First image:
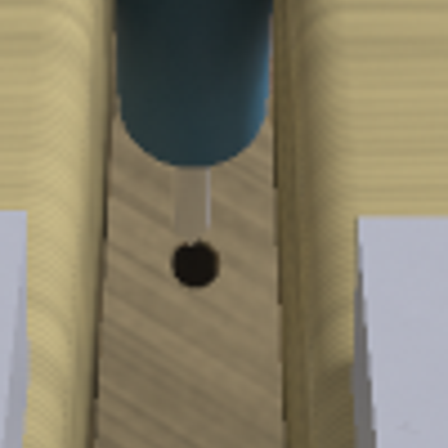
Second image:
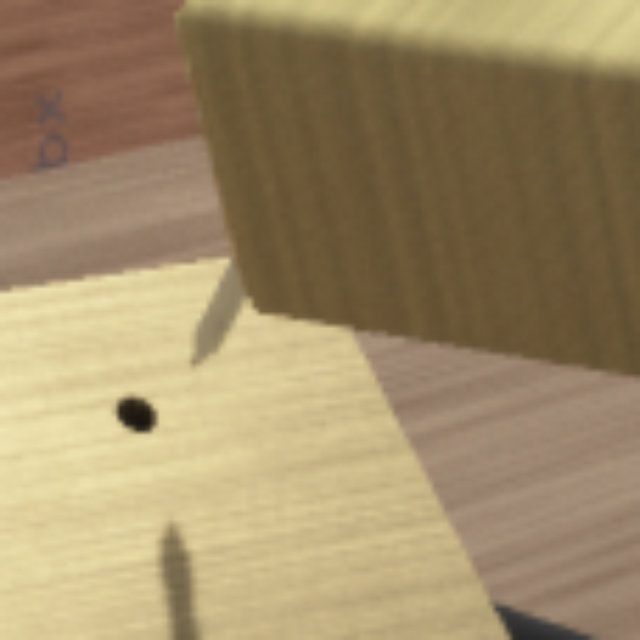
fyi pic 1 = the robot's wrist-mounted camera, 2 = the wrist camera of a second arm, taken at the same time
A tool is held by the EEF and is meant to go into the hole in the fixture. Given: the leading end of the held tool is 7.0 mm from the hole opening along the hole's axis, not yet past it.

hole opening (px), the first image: (194, 264)
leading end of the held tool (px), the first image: (191, 243)
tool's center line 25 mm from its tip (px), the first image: (193, 15)
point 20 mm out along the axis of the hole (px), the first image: (196, 97)
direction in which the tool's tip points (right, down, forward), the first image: [0.02, 0.57, 0.82]
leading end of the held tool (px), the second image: (193, 365)
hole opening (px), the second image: (137, 414)
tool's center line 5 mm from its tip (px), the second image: (219, 316)
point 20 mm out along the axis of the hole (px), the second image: (238, 213)
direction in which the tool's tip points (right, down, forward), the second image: [-0.41, 0.51, 0.76]
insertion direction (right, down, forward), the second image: [-0.41, 0.51, 0.76]
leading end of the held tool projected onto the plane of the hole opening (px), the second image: (158, 433)
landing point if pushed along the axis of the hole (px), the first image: (190, 297)

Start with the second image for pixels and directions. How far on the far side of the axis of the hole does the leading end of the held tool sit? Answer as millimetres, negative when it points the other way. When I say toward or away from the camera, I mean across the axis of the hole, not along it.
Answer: -1

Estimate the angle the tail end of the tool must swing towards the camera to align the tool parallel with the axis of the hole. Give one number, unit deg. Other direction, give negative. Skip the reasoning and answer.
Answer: 0

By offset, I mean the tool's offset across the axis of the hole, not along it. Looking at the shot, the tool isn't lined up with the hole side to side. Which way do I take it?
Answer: Left
